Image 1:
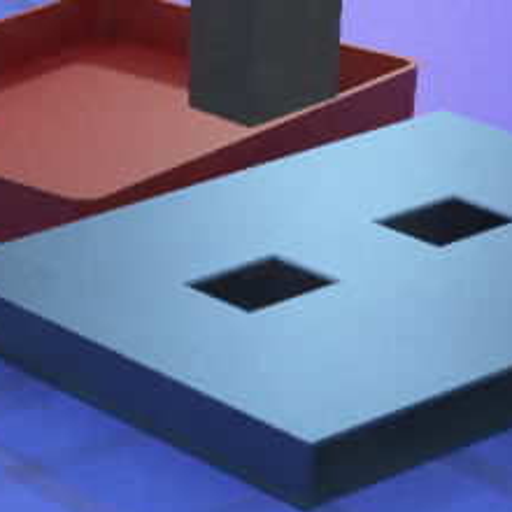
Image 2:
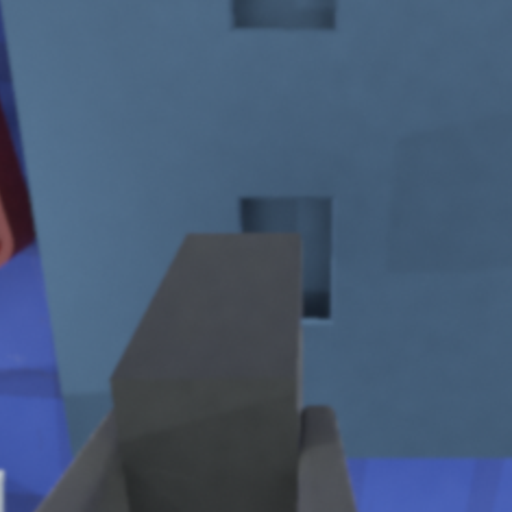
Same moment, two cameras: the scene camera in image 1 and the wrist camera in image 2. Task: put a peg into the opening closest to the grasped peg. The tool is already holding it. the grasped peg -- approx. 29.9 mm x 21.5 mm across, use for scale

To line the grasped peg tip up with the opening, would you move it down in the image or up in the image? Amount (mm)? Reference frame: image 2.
2.7 mm down
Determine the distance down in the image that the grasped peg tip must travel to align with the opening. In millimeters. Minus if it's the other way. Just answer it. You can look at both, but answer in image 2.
2.7
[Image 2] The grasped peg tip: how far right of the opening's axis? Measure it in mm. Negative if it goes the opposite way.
-6.6
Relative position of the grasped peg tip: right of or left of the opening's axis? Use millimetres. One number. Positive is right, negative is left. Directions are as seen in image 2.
-6.6
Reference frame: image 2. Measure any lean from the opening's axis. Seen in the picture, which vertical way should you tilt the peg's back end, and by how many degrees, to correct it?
Up, 2°
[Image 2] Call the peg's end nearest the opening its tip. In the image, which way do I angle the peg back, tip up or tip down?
Tip down
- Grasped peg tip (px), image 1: (262, 102)
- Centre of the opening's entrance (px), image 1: (262, 282)
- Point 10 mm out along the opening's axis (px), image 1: (264, 245)
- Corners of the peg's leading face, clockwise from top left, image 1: (187, 106), (274, 76), (337, 97), (250, 128)
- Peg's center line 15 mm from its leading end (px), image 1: (264, 42)
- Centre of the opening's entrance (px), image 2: (287, 262)
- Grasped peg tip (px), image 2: (247, 308)
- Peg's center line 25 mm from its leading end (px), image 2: (237, 361)
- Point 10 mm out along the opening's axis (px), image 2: (286, 273)
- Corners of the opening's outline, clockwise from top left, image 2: (240, 199), (332, 200), (330, 320), (244, 320)
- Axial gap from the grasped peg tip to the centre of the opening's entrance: 44.9 mm
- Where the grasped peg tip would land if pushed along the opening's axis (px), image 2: (260, 252)
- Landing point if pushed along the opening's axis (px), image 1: (250, 272)
